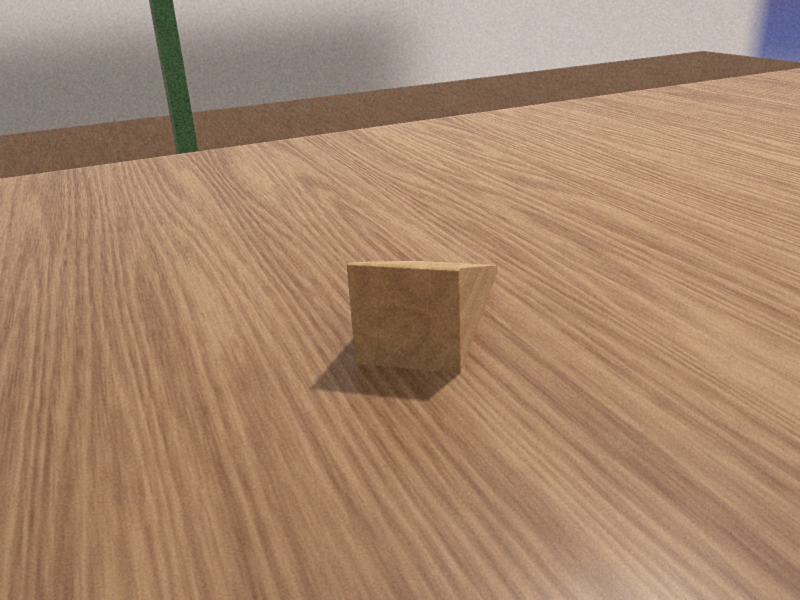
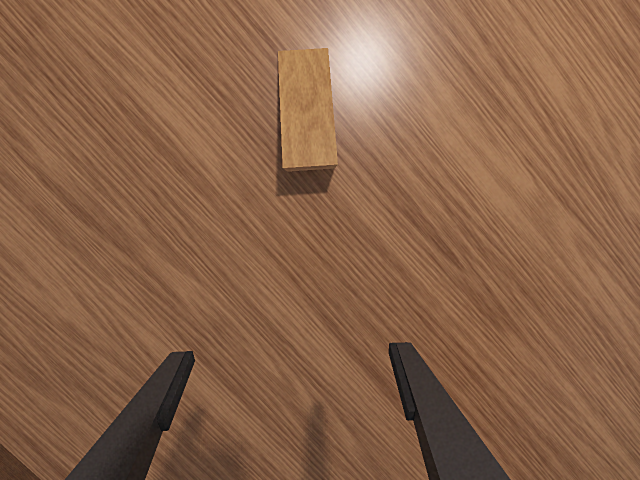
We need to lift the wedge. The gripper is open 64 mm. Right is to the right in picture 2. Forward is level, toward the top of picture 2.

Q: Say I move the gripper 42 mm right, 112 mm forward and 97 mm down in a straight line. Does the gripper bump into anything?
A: No.
